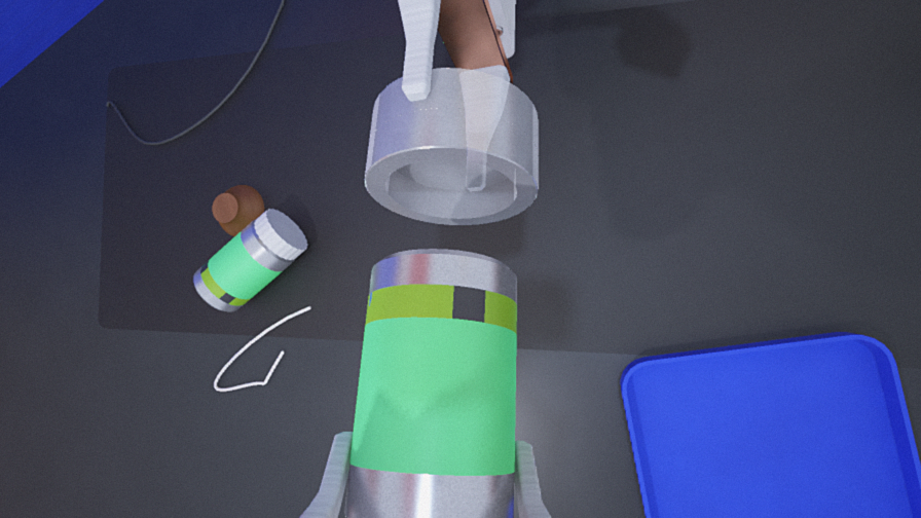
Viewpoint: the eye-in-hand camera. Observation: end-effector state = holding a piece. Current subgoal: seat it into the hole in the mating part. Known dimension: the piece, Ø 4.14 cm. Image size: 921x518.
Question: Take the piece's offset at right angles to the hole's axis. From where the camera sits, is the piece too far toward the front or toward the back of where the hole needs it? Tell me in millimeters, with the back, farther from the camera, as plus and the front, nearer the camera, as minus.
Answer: -10.1 mm
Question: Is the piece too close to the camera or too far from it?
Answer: Too close
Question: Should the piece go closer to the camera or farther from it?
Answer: Farther
